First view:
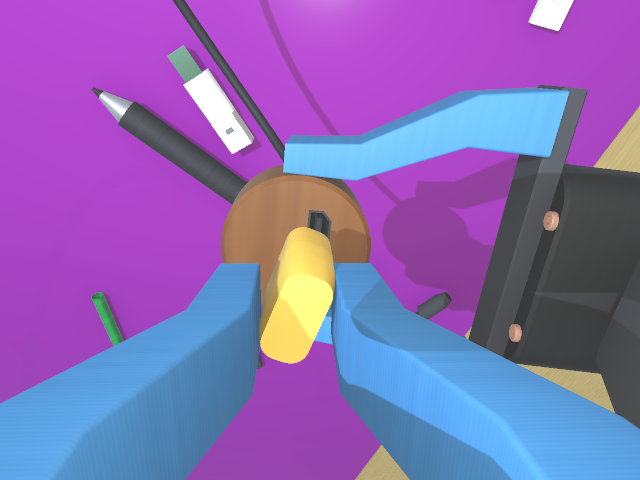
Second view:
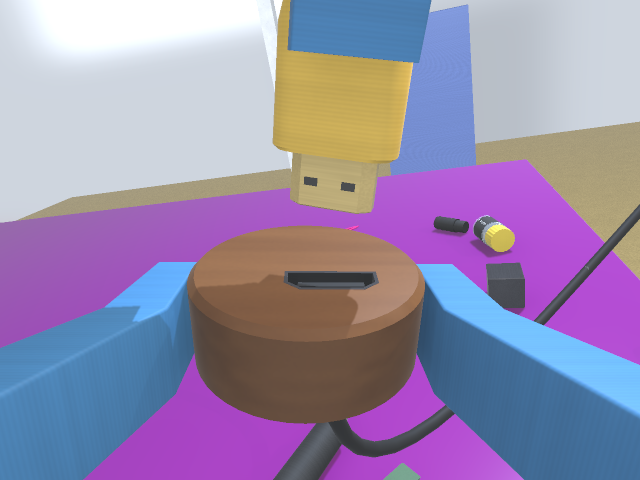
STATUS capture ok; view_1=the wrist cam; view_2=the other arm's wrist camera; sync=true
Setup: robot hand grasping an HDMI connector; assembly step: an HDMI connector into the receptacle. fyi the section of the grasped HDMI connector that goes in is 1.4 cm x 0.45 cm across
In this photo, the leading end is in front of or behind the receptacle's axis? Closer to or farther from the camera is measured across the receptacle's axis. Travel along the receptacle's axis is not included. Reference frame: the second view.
Behind
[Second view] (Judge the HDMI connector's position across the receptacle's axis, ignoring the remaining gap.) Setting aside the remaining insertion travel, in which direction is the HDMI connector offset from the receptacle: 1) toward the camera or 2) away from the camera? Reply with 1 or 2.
2
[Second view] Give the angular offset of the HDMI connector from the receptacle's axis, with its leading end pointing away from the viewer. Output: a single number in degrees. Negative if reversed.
-1.2
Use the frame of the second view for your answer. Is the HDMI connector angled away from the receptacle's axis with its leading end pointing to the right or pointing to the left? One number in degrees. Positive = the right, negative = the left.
-3.7
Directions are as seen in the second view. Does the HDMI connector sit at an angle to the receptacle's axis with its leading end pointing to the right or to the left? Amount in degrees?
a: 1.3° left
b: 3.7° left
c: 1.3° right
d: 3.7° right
b
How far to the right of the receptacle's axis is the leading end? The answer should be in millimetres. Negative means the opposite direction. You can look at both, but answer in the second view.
-0.6
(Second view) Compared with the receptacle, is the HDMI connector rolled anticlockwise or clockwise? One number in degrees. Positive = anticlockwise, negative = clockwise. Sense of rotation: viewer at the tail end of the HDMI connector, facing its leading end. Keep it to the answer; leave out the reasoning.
-16.6
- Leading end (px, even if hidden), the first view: x=298, y=254
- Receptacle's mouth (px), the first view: x=317, y=238
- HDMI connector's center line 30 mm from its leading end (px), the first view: x=296, y=311
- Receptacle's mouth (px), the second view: x=331, y=280
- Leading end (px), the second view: x=330, y=205
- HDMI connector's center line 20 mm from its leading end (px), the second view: x=342, y=79
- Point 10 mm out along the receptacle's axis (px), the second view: x=333, y=224
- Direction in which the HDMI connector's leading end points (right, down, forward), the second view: [-0.09, 0.92, 0.37]
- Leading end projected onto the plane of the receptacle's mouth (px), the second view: x=328, y=266
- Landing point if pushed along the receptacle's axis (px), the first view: x=298, y=238
